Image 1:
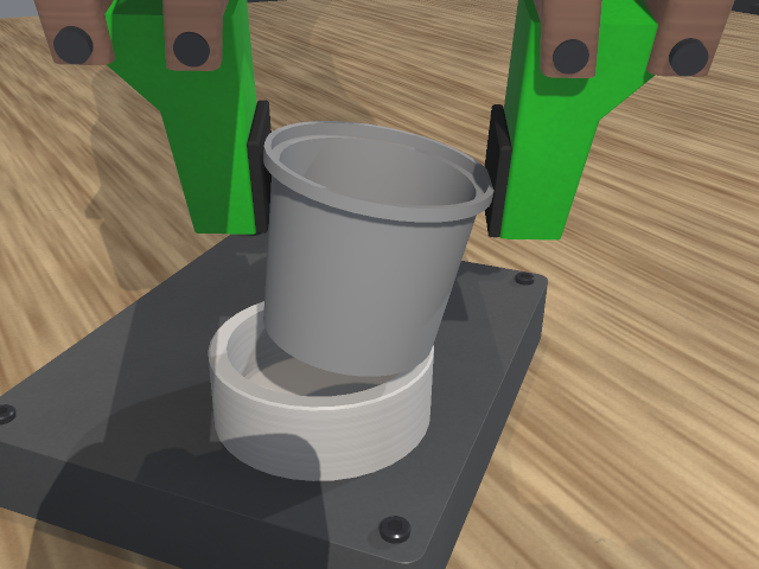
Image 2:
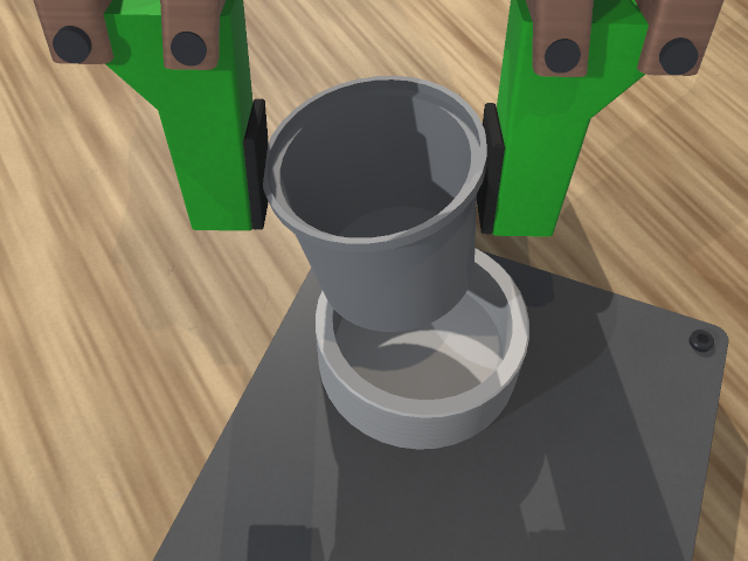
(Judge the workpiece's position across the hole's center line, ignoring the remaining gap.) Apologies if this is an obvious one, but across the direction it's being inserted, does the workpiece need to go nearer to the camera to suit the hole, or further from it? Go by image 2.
nearer
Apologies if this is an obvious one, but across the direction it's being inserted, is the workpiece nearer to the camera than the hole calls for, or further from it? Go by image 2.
further
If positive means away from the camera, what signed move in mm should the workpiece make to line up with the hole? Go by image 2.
-6 mm
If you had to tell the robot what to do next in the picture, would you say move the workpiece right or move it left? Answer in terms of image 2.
I'd say move it right.
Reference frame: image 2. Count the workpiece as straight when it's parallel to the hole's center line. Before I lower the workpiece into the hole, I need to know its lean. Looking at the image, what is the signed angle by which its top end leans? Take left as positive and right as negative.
9°
